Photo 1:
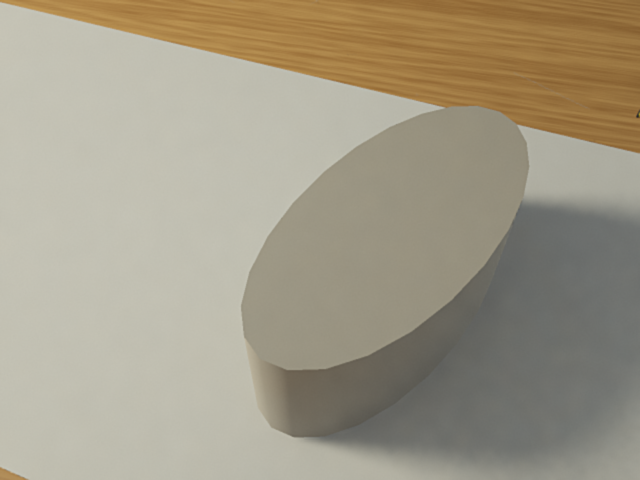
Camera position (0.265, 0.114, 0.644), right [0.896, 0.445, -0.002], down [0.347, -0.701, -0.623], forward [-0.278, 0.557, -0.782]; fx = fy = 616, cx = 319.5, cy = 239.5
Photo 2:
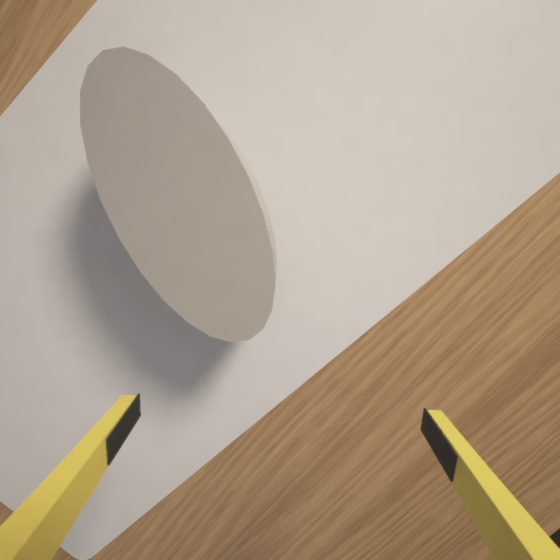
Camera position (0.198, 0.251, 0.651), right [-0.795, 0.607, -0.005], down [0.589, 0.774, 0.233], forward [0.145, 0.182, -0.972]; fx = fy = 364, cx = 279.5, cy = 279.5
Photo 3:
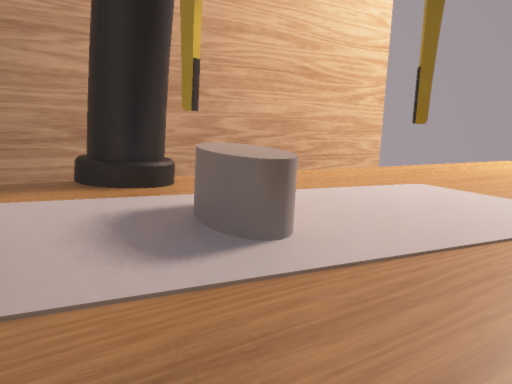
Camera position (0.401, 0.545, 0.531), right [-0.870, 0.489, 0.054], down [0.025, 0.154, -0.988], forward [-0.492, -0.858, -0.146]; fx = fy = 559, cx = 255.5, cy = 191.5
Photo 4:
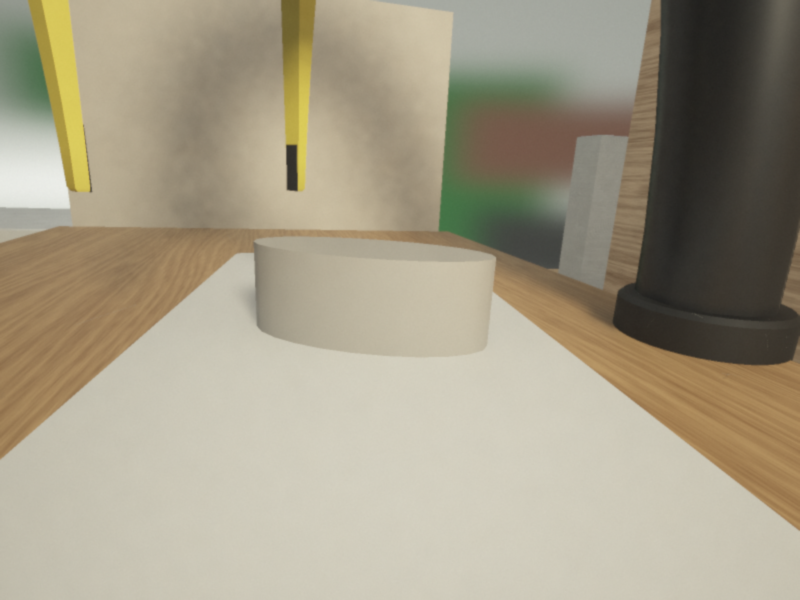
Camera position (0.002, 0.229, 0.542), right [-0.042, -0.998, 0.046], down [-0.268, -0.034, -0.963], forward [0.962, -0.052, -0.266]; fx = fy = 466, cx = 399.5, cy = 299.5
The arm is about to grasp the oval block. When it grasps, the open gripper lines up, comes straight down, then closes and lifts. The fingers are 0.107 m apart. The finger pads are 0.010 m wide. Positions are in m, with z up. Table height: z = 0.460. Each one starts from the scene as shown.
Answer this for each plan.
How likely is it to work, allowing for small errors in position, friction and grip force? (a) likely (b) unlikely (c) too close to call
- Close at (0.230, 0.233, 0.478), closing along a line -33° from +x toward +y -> a
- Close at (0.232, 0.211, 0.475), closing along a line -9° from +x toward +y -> a
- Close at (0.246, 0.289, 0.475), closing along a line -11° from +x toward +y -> b
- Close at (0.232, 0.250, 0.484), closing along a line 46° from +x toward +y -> c
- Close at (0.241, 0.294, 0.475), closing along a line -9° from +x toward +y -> b
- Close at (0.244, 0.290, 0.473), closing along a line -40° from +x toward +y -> b
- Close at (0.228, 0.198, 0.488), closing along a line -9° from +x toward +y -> a
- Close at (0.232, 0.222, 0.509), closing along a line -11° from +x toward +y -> b
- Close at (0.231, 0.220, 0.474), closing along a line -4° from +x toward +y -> a
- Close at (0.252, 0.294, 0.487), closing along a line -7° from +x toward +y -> b
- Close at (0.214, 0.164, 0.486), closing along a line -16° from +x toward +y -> b
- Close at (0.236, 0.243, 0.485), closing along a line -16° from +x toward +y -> a
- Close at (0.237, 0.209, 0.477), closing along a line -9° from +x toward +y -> a
